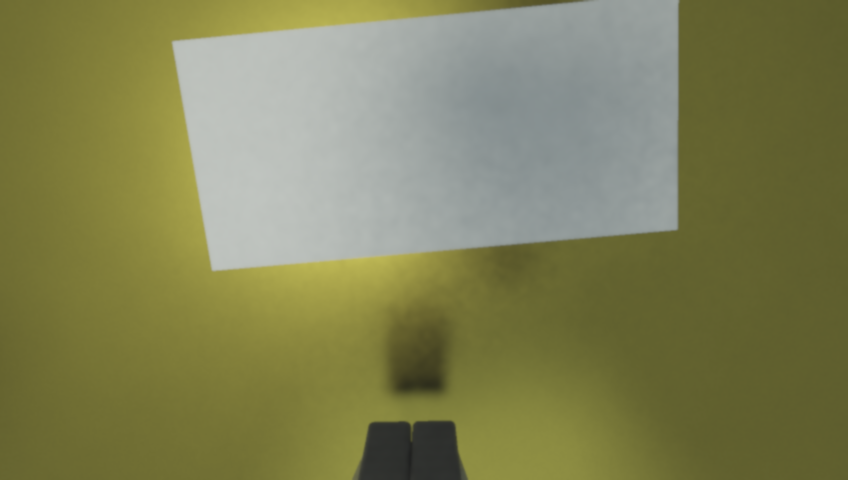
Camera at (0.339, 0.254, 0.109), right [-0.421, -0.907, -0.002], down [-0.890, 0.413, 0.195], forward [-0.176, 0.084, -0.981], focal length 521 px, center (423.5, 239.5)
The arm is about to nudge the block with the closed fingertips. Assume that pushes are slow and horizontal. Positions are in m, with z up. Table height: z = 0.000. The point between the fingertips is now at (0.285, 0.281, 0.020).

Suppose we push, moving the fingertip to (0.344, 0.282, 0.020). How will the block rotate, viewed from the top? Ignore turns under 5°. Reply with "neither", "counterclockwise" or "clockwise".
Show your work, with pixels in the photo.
The push goes from (412, 461) to (259, 182).
In the photo, it goes mostly up.
The center of mass is at (432, 138).
The push's line passes left of the center of mass.
Pushing up, left of the center of mass, turns it clockwise.
Answer: clockwise
